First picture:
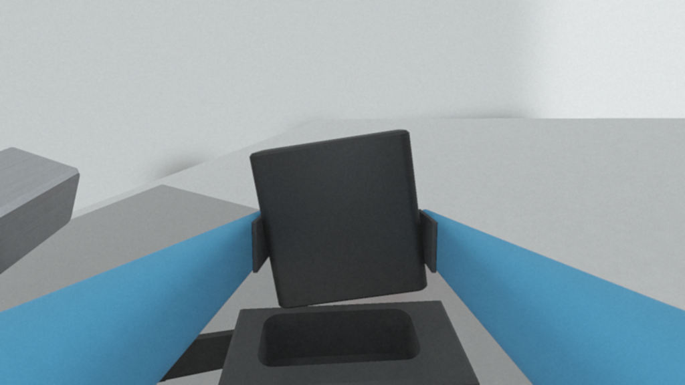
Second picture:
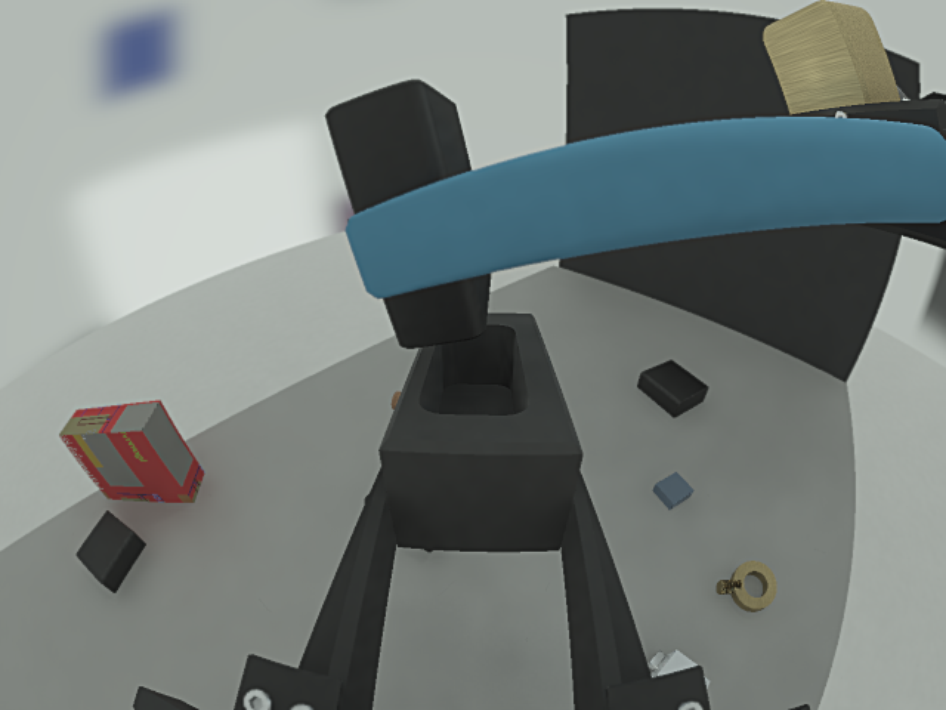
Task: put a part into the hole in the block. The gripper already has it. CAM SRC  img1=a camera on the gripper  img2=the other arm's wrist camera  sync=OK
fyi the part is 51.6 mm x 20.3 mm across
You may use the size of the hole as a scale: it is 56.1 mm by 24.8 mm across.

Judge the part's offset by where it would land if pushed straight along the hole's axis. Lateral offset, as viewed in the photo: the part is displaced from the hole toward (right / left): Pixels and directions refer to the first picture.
Right
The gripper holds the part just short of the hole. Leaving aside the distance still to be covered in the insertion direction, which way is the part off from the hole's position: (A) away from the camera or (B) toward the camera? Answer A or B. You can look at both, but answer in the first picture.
A
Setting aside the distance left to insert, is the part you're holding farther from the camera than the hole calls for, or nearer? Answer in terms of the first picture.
Farther
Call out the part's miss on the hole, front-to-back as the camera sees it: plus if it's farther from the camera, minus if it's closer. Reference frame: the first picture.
+6.5 mm
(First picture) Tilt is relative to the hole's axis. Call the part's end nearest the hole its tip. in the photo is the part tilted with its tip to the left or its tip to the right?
right
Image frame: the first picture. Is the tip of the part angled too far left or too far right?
Too far right
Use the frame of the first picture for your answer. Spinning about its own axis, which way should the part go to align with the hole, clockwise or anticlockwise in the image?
It should go anticlockwise.
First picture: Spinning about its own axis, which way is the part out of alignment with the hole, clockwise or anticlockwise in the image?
It's out clockwise.
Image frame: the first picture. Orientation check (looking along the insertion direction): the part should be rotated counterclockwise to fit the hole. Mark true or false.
True
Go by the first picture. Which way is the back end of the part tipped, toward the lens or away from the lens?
Away from the lens
